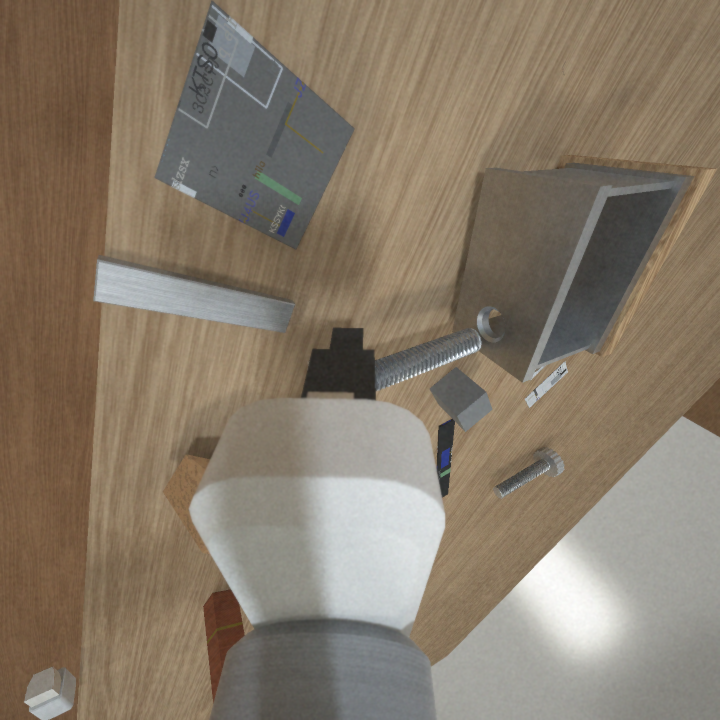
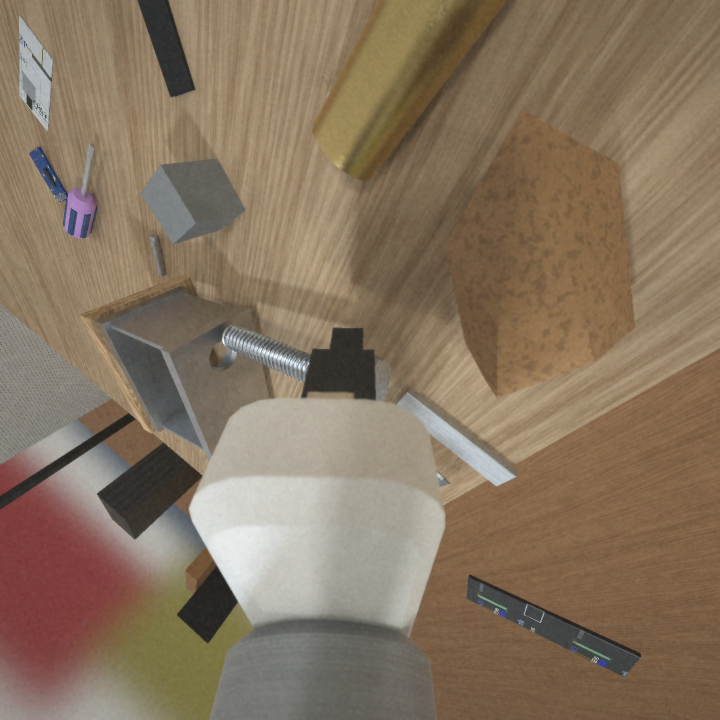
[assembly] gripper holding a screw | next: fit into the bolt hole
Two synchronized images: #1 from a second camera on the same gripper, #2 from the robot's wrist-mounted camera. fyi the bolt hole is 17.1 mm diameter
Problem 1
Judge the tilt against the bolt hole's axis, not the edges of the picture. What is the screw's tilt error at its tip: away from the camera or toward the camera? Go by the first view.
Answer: The tip is off by 2° away from the camera.
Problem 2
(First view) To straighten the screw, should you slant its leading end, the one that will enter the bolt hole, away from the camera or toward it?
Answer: toward
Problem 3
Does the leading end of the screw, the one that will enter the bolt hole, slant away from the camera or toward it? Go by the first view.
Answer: away
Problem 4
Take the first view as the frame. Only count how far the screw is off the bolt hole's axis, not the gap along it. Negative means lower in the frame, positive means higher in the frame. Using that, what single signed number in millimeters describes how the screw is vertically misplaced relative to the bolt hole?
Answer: -5.4 mm
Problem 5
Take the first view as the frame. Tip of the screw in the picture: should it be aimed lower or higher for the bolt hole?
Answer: lower
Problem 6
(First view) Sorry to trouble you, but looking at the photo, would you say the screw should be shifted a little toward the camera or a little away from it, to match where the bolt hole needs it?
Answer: toward
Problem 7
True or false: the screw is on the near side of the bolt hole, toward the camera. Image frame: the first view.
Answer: False
